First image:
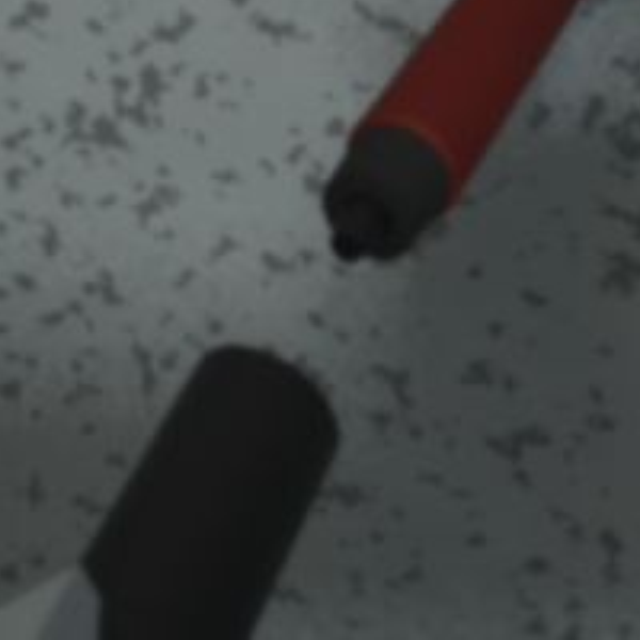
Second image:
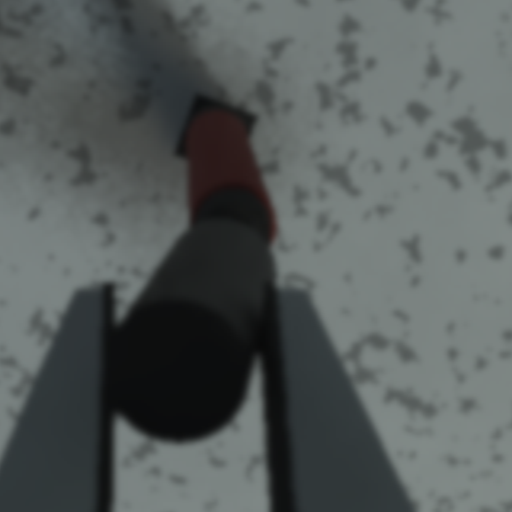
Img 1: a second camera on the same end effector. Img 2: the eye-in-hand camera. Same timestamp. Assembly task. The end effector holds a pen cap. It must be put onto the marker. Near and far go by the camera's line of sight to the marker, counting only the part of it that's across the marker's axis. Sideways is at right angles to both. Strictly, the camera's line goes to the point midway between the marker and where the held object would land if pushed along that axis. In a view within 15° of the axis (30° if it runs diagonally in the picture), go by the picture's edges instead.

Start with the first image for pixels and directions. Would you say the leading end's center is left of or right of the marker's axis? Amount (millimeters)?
Right, 2.2 mm
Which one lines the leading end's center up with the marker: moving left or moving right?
Left
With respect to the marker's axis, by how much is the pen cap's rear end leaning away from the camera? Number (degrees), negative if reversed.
+4
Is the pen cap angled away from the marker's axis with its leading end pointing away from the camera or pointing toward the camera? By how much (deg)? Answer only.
Toward, 4°
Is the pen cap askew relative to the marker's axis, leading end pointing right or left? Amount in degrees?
Left, 5°
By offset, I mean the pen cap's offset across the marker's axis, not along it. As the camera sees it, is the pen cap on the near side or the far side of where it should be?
the far side
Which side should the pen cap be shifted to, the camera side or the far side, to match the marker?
The camera side, 1.6 mm.
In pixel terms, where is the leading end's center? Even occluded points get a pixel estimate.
(267, 405)
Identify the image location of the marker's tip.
(345, 248)
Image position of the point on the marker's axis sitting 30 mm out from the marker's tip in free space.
(191, 468)
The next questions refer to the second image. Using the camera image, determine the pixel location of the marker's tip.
(236, 245)
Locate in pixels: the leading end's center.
(221, 274)
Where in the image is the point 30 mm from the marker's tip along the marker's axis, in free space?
(246, 296)
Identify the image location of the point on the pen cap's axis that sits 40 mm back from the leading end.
(183, 354)
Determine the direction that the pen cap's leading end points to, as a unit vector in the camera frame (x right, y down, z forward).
[0.14, -0.22, 0.97]
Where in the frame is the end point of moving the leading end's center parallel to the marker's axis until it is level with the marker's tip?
(217, 243)
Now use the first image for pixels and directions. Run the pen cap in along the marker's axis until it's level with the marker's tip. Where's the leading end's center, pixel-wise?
(356, 272)
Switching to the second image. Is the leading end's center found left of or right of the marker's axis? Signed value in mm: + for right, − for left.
-2.7
